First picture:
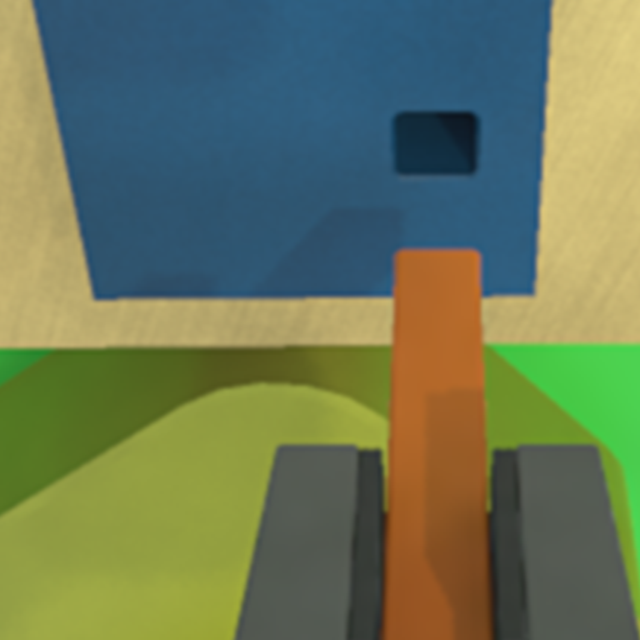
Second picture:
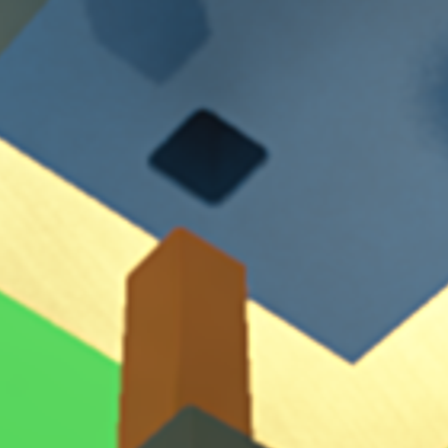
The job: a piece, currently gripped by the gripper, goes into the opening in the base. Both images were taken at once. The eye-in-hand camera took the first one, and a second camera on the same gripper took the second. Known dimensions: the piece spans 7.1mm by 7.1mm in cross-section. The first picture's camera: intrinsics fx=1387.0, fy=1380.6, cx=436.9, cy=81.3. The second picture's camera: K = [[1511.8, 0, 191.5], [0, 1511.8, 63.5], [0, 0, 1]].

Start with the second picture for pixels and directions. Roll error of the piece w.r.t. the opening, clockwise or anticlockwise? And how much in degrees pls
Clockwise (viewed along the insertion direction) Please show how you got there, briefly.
Across its leading end, its midline runs from (149, 251) to (221, 294)
Matched to the opening, that would run from (149, 251) to (221, 294)
So it's rolled about 0°
Final answer: 0°
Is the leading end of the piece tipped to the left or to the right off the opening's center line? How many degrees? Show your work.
Leading end at (185, 273)
10 mm back along its center line: (185, 364)
If it were straight, that would be at (179, 362)
The difference has a component of 5.9 px to the right
At about 13.71 px/mm, that's 5.9 / 13.71 = 0.4 mm
Its tail end leans asin(0.4 / 10) = 2° that way, so its leading end points to the left
Final answer: 2° left
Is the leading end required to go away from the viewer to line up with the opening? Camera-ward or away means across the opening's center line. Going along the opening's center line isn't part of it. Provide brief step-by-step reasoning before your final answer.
The second picture: leading end at (185, 273), opening at (208, 158)
The first picture: leading end at (437, 281), opening at (436, 146)
Let g be the gap along the axis, d the offset away from the second picture's camera, and s the offset to the right in the second picture
s ≈ -1.3 mm
In the second picture it looks 9.0 mm out along the axis: 0.59 g + 0.81 d + 0.01 s = 9.0
In the first picture it looks 11.7 mm out along the axis: 0.63 g - 0.45 d - 0.64 s = 11.7
Solving: g = 16.6 mm, d = -0.9 mm
Final answer: Yes
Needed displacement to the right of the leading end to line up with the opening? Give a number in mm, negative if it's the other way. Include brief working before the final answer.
Leading end at (185, 273), opening at (208, 158)
Gap along the axis ≈ 16.6 mm
Pushed straight in, it lands at (194, 149)
Its miss has a component of 14.3 px to the left
Scale that way ≈ 11.37 px/mm
Offset = 14.3 / 11.37 = 1.3 mm
Final answer: 1.3
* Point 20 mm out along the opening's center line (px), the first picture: (438, 296)
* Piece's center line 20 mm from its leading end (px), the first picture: (437, 463)
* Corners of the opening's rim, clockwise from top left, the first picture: (393, 113), (478, 112), (476, 177), (395, 178)
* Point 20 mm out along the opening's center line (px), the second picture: (199, 312)
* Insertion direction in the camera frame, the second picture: [0.04, -0.54, 0.84]
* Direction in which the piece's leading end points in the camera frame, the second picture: [0.00, -0.55, 0.83]
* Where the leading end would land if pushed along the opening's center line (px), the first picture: (435, 159)
